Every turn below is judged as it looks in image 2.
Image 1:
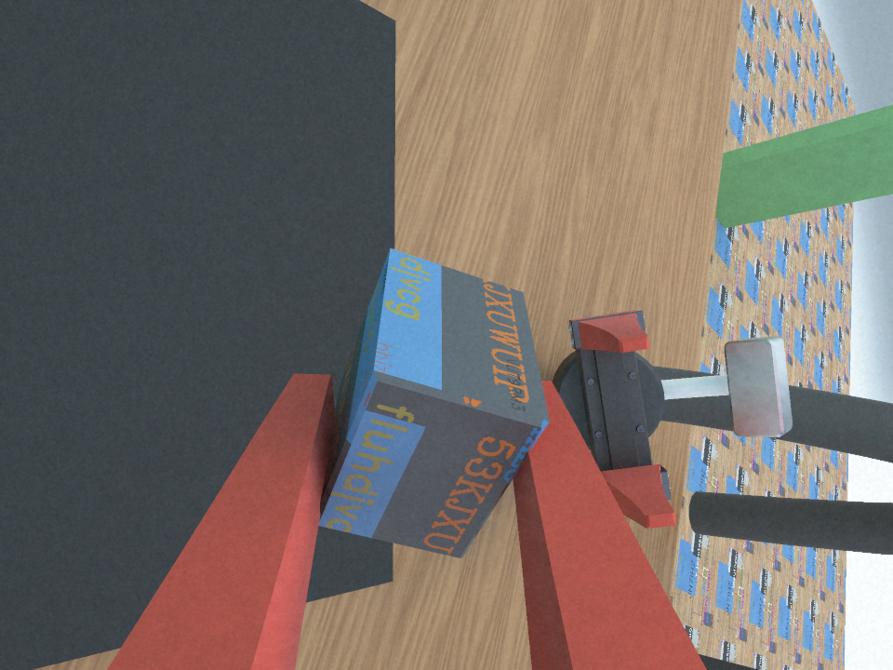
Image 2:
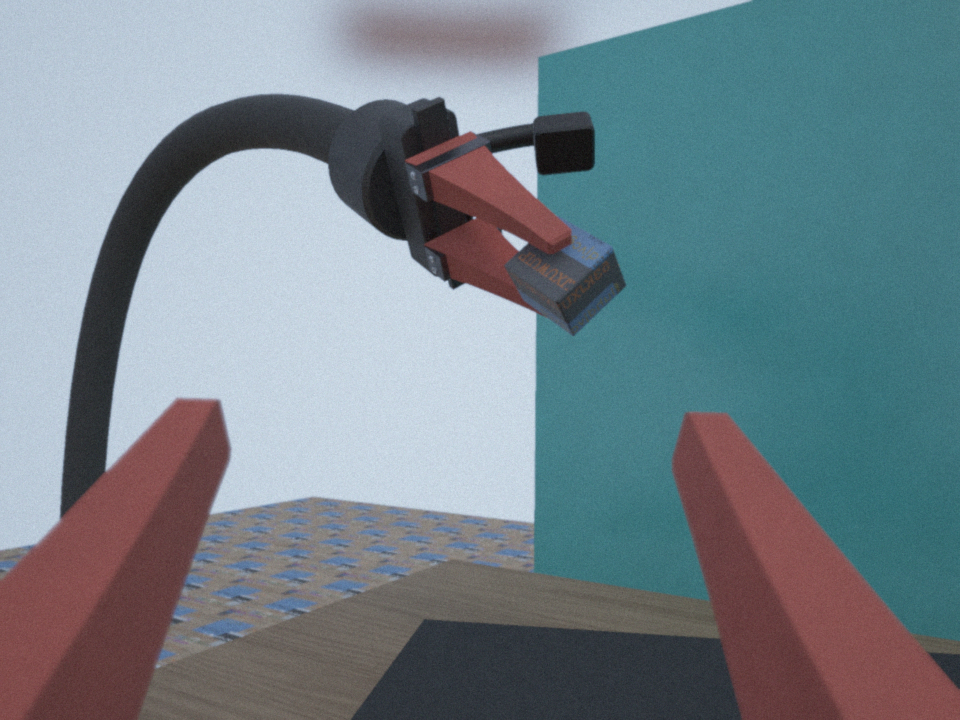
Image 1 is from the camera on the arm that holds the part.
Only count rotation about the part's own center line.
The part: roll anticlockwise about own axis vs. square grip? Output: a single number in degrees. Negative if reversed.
+18.5
